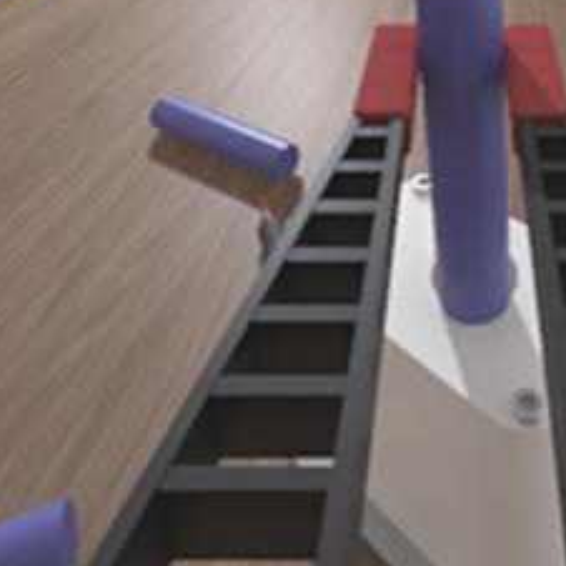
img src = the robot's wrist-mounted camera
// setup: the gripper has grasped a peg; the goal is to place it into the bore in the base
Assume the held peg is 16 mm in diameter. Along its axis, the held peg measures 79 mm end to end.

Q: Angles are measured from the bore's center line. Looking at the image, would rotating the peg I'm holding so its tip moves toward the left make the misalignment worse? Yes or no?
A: No

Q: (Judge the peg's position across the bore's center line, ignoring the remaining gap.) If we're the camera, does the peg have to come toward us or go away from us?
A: away from us

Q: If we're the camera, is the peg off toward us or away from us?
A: toward us

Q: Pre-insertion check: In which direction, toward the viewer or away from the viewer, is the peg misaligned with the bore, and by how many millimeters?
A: Toward the viewer, 6.3 mm
